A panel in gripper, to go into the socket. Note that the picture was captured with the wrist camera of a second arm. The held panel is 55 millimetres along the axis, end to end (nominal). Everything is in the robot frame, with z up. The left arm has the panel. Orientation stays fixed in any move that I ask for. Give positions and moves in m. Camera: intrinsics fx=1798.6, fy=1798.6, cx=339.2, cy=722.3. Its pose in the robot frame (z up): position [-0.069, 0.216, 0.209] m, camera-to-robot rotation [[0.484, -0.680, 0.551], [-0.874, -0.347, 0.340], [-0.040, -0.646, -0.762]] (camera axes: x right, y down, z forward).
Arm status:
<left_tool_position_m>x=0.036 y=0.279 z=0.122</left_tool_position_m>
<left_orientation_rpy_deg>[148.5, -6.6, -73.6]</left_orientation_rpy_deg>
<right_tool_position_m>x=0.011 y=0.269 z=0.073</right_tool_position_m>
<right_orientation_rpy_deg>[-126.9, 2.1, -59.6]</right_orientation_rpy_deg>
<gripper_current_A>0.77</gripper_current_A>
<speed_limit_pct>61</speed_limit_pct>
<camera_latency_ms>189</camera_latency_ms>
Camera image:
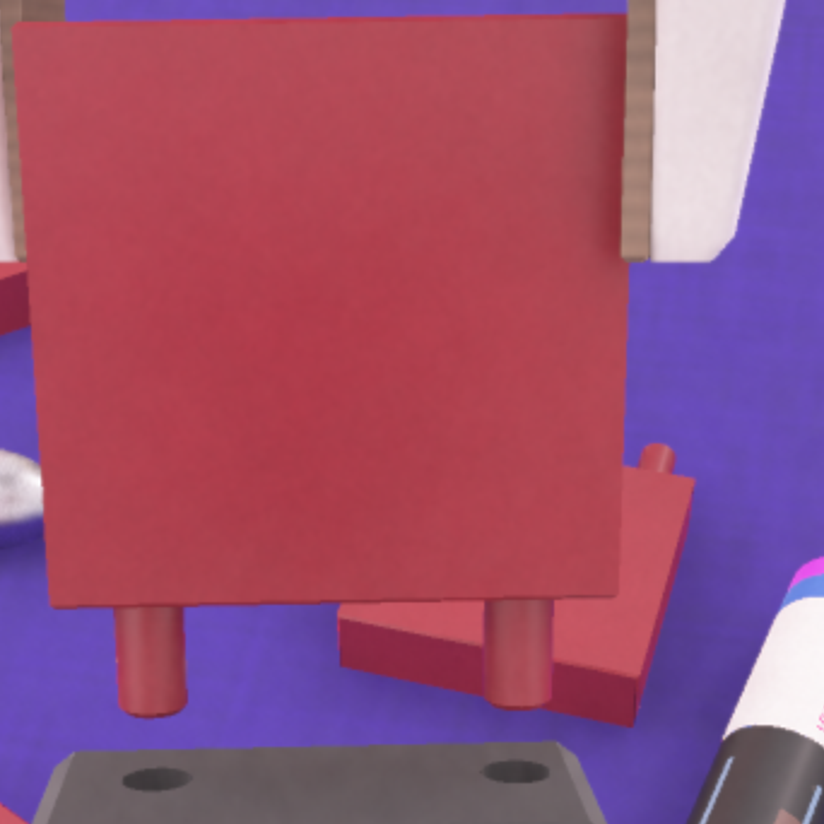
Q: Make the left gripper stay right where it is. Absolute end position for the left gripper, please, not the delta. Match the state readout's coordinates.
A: x=0.036 y=0.279 z=0.122

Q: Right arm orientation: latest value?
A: [-126.9, 2.1, -59.6]
